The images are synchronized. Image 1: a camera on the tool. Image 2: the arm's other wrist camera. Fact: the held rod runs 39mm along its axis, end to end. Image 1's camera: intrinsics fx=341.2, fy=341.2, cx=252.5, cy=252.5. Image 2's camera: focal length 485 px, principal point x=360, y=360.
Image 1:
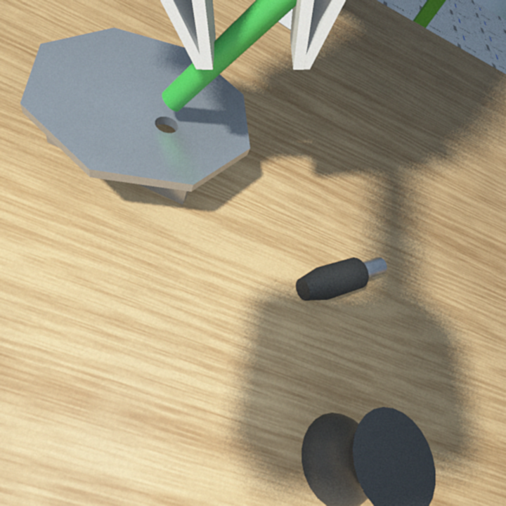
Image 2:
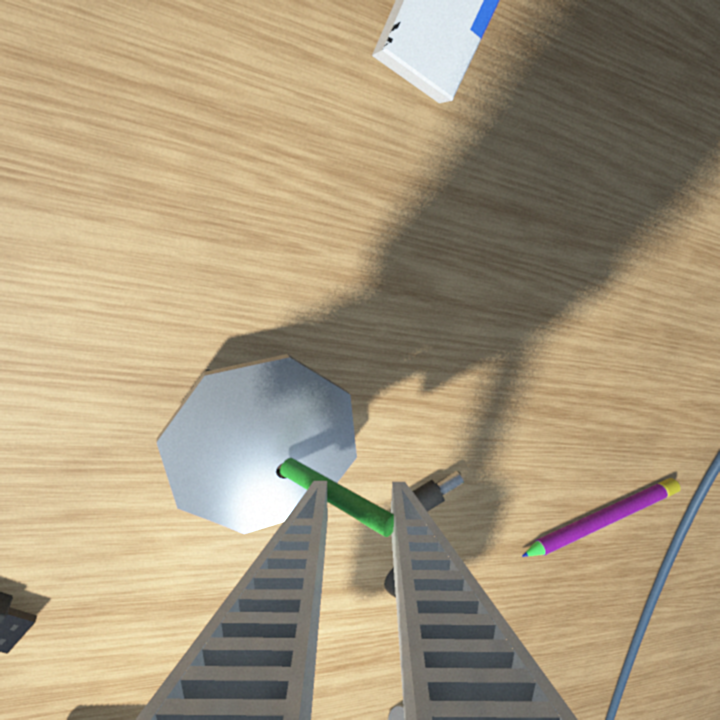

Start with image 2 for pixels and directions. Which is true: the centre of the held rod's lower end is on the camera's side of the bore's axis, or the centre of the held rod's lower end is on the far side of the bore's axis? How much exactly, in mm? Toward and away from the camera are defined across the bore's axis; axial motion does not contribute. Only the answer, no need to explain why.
camera's side, 4 mm

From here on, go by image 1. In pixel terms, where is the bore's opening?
x=166, y=124

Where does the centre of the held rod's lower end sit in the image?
x=171, y=101

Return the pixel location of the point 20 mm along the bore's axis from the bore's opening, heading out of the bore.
x=178, y=54

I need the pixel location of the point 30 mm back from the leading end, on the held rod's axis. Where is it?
x=257, y=20

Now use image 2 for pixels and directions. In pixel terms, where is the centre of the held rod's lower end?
x=287, y=466

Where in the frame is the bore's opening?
x=285, y=470

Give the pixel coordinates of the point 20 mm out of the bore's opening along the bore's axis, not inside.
x=299, y=511

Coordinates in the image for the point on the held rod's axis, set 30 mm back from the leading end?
x=363, y=510

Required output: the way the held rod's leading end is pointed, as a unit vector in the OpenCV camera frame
[-0.76, -0.25, 0.61]

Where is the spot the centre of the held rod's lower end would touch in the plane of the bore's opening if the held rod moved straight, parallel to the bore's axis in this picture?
x=285, y=459

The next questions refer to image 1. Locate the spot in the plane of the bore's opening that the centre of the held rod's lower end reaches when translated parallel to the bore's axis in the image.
x=169, y=114

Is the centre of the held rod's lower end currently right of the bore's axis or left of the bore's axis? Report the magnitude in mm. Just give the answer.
0 mm
